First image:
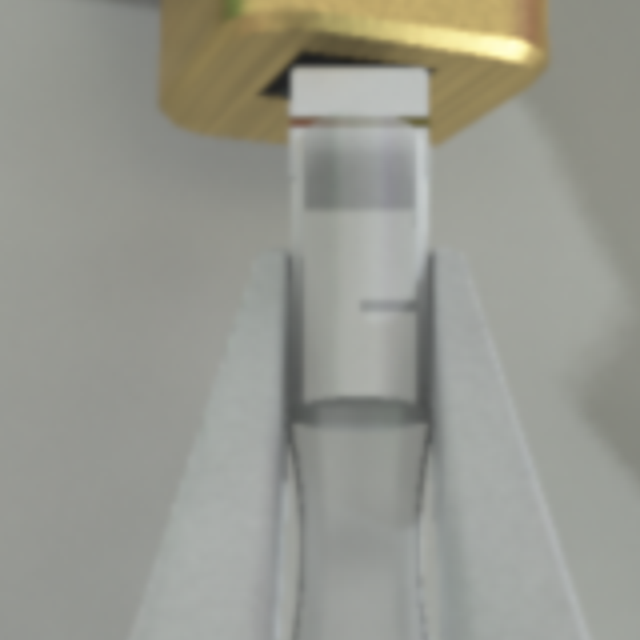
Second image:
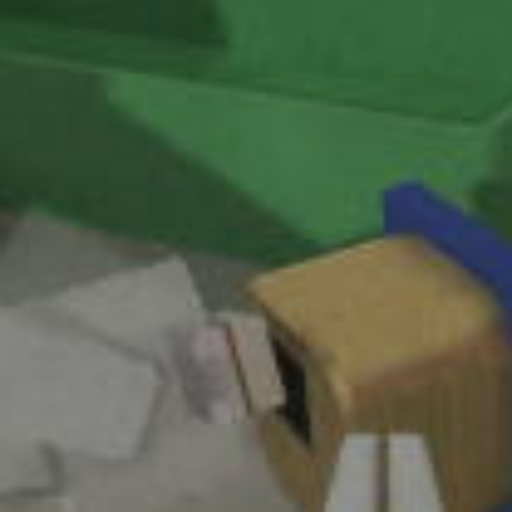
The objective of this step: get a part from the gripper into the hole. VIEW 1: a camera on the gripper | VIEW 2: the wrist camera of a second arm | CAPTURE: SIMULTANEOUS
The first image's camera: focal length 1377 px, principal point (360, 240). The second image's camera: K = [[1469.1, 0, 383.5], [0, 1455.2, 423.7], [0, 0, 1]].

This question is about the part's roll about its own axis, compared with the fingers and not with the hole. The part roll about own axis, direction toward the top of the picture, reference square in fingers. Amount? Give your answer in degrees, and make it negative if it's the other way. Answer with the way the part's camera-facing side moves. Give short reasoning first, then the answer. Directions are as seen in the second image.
Across its tip, its midline runs from (248, 313) to (270, 394)
Square in the fingers, that would run from (248, 313) to (270, 394)
So it's rolled about 0°
=> 0
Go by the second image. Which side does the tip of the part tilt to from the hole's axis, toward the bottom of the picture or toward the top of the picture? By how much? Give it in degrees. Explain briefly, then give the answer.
Tip at (259, 354)
10 mm back along its center line: (191, 376)
If it were straight, that would be at (191, 376)
The difference has a component of 0.0 px toward the bottom of the picture
At about 7.38 px/mm, that's 0.0 / 7.38 = 0.0 mm
Its rear end leans asin(0.0 / 10) = 0° that way
=> 0 deg
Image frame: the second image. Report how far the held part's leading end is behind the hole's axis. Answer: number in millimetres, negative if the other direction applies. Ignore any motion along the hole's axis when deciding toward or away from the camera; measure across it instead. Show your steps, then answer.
The second image: tip at (259, 354), hole at (286, 389)
The first image: tip at (359, 90), hole at (344, 82)
Let g be the gap along the axis, d the offset away from the second image's camera, and s the offset downward in the second image
s ≈ -5.9 mm
In the second image it looks 1.9 mm out along the axis: 0.95 g + 0.31 d = 1.9
In the first image it looks 1.5 mm across the axis (right is positive): -0.98 d + 0.22 s = 1.5
Solving: g = 2.9 mm, d = -2.9 mm
=> -2.9
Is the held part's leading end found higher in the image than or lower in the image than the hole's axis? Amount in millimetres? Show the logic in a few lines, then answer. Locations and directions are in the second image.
Tip at (259, 354), hole at (286, 389)
Gap along the axis ≈ 3.0 mm
Pushed straight in, it lands at (279, 348)
Its miss has a component of 41.9 px toward the top of the picture
Scale that way ≈ 7.15 px/mm
Offset = 41.9 / 7.15 = 5.9 mm
=> 5.9 mm higher
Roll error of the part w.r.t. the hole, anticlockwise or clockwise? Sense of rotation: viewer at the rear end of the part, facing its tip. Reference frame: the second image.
anticlockwise
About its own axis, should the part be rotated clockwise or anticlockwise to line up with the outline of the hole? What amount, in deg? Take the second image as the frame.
22 deg clockwise
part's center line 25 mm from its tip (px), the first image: (359, 348)
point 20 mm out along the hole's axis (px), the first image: (343, 277)
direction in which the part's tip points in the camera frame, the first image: [0.00, -0.97, 0.22]
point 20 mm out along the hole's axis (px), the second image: (153, 434)
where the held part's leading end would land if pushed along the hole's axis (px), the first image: (359, 60)
